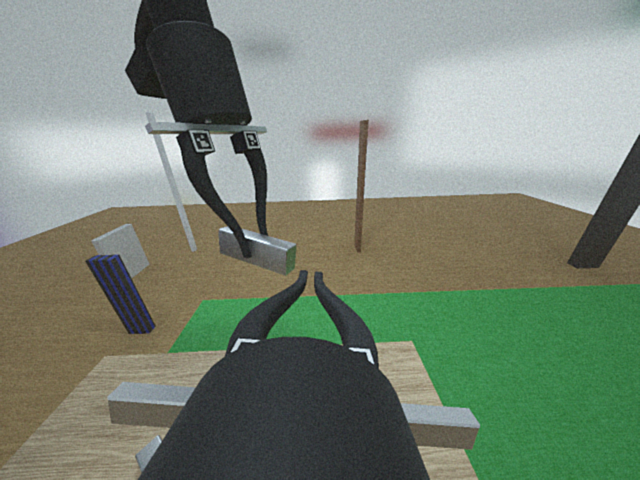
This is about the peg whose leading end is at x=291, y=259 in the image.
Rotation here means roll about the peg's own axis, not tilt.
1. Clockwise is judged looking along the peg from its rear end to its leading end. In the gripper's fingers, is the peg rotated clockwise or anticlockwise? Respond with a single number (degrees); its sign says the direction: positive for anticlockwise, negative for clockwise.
7
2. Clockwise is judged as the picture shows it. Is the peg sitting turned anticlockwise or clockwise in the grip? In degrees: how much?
clockwise, 7°
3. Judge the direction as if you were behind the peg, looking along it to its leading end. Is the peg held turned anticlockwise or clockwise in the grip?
anticlockwise
